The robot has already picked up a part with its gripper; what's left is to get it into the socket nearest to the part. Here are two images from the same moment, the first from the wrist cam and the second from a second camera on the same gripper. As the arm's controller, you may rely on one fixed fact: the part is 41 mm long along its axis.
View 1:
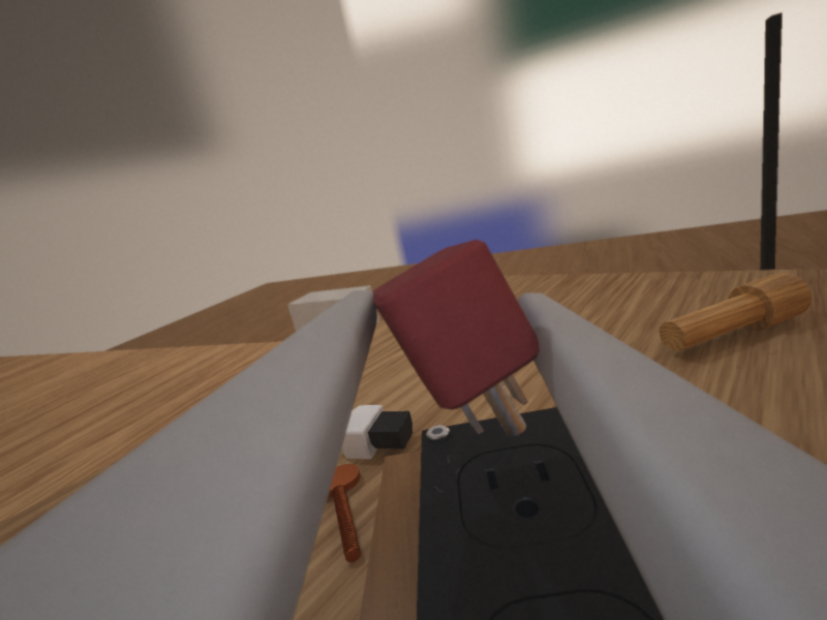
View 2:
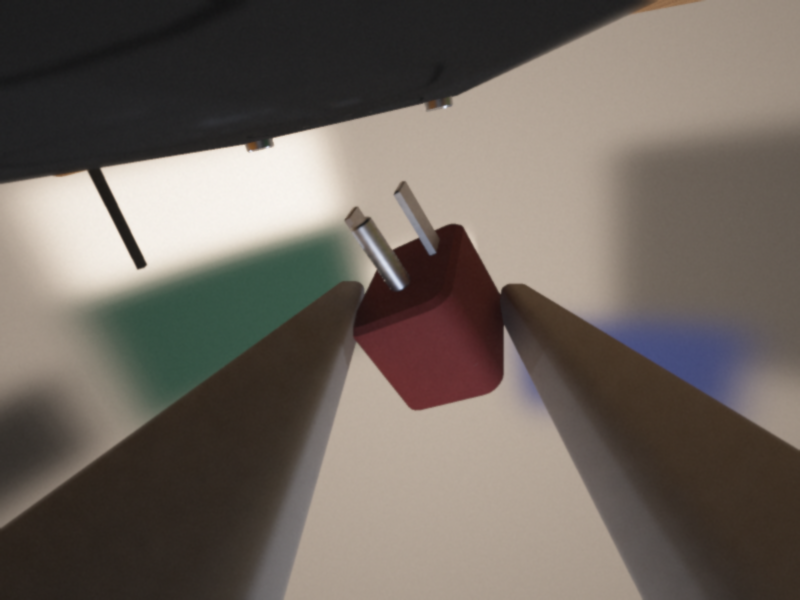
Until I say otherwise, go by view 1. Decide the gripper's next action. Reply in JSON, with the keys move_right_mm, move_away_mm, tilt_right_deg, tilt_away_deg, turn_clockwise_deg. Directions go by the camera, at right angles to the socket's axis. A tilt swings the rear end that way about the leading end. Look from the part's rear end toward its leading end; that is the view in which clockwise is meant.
{"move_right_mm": 0.5, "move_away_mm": -2.1, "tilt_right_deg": 19, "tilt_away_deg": -4, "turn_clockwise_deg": 14}
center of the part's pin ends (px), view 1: (507, 422)
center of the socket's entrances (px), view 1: (521, 488)
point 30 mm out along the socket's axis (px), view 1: (502, 377)
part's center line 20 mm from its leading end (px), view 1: (465, 350)
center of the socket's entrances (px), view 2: (340, 118)
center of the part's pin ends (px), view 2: (367, 209)
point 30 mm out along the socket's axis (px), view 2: (379, 271)
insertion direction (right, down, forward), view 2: [-0.21, -0.90, -0.39]
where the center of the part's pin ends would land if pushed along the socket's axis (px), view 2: (344, 117)
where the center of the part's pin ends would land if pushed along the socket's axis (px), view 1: (517, 483)

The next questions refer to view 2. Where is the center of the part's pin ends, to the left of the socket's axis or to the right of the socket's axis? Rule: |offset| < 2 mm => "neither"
neither
